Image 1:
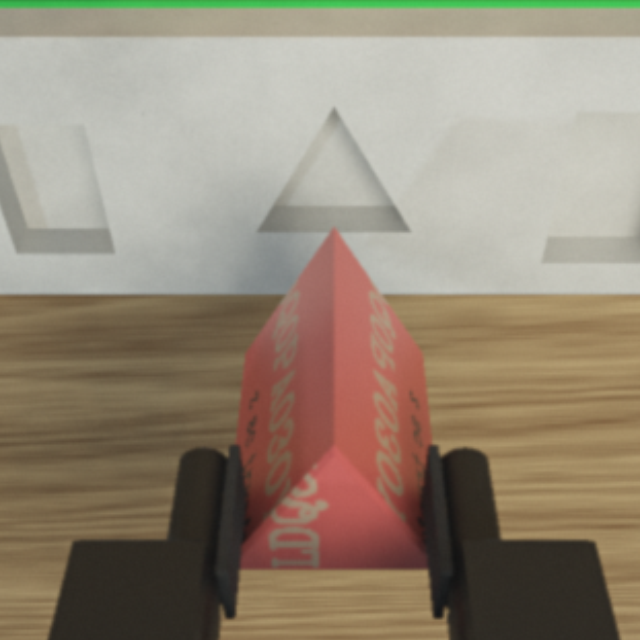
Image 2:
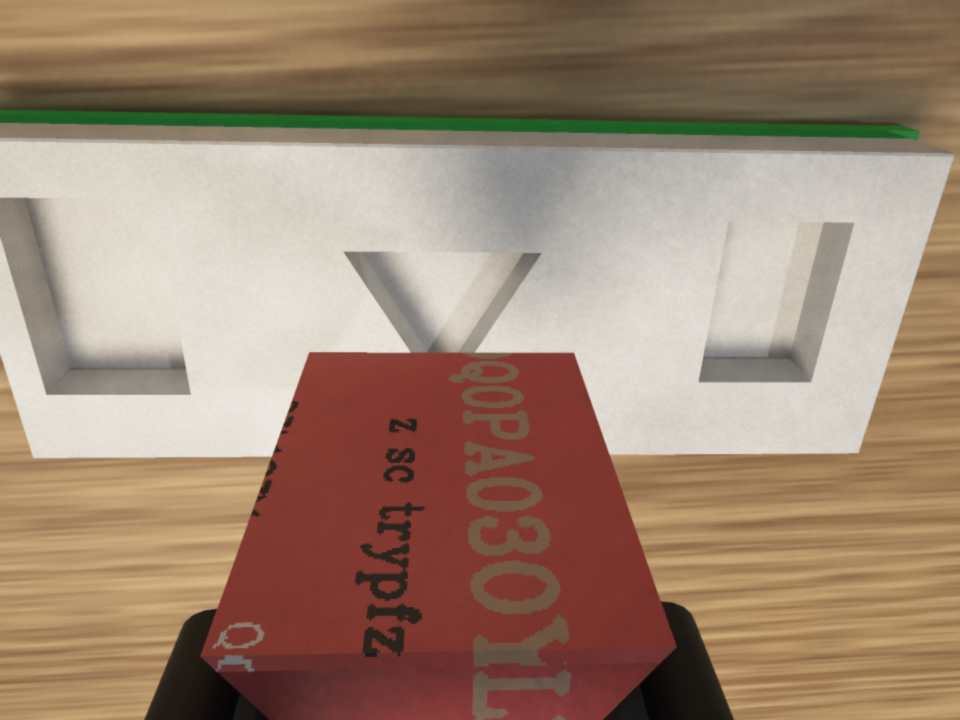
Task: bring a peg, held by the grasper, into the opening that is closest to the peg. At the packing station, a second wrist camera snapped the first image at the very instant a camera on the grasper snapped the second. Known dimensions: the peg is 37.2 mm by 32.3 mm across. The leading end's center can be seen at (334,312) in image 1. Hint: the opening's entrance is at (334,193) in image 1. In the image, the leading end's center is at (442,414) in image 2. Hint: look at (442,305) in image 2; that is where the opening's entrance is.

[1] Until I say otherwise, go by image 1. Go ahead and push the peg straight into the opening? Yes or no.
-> Yes. It's lined up and straight, so guide it straight in.
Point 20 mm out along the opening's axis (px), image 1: (334,245)
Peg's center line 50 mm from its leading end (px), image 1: (334,522)
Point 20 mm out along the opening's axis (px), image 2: (442,350)
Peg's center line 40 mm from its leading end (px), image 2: (442,628)
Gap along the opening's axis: 42 mm
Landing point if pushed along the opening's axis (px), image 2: (442,304)
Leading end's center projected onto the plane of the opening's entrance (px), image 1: (334,194)
